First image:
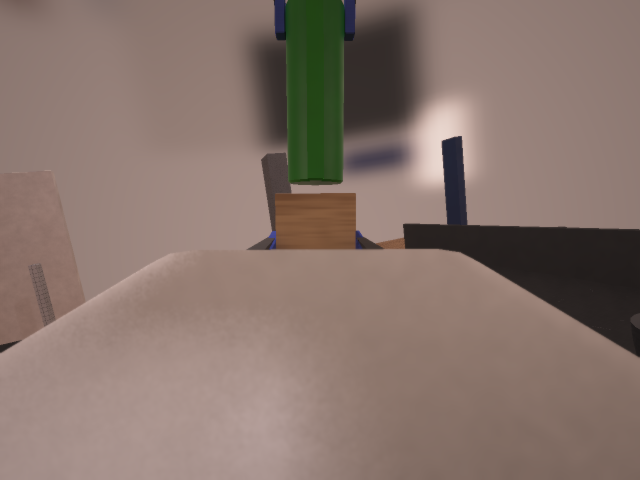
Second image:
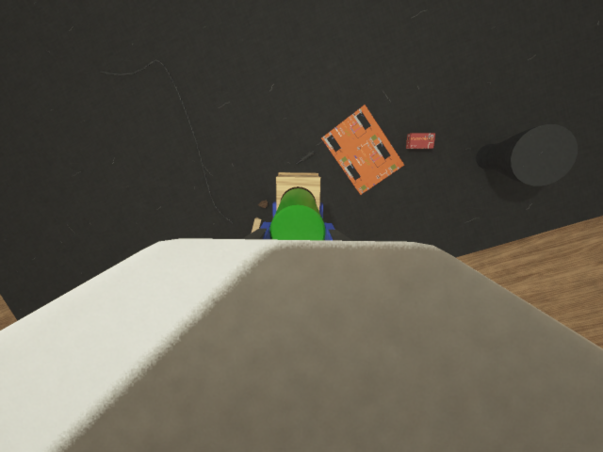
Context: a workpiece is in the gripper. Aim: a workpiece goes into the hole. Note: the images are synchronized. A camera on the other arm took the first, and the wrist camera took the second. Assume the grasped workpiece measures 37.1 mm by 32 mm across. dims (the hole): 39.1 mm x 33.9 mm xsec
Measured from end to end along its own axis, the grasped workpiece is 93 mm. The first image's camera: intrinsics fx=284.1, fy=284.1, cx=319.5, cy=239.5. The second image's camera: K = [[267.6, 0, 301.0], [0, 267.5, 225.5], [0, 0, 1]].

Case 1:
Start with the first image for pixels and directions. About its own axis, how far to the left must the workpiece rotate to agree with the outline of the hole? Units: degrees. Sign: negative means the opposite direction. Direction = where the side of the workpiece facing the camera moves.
0
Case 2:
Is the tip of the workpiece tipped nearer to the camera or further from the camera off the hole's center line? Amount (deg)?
0°
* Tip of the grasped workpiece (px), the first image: (315, 183)
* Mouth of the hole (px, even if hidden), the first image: (315, 195)
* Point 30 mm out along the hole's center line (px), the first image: (315, 142)
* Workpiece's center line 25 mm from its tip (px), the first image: (315, 139)
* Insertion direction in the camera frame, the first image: [0.00, 0.99, 0.12]
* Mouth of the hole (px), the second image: (298, 204)
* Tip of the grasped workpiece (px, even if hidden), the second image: (298, 206)
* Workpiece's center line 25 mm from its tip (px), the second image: (297, 211)
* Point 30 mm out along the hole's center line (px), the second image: (297, 210)
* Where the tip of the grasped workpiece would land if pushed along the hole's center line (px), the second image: (298, 204)
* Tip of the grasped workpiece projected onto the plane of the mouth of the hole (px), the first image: (315, 195)
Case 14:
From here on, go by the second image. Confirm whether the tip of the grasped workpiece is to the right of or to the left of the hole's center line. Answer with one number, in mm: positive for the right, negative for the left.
0.0
